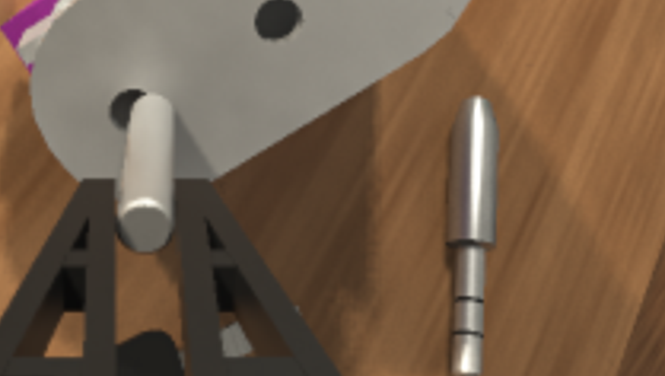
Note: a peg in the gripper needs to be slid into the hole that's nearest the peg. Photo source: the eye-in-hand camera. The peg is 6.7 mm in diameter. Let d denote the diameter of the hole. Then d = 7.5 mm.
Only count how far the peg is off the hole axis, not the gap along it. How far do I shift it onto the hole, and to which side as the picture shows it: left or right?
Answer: 3 mm to the left

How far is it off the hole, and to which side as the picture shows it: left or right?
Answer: 3 mm to the right

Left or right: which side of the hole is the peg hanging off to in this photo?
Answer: right

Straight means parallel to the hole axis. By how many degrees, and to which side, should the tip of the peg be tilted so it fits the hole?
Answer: 3° to the left

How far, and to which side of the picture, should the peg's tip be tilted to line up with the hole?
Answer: 3° to the left

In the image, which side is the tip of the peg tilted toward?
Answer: Right
